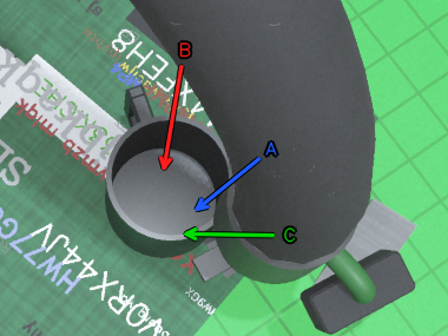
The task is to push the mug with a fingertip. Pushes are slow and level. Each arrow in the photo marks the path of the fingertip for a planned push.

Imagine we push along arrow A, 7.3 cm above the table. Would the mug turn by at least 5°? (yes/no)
yes
